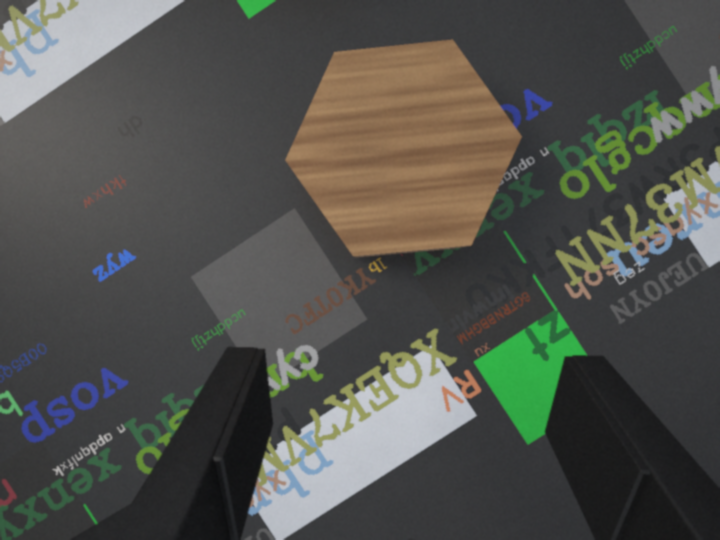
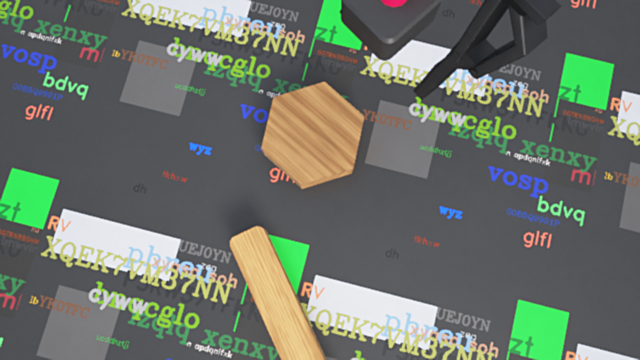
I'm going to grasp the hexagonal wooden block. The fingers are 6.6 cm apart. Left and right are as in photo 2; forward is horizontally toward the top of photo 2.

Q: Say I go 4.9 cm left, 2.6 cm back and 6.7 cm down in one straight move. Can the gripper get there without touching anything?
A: No.
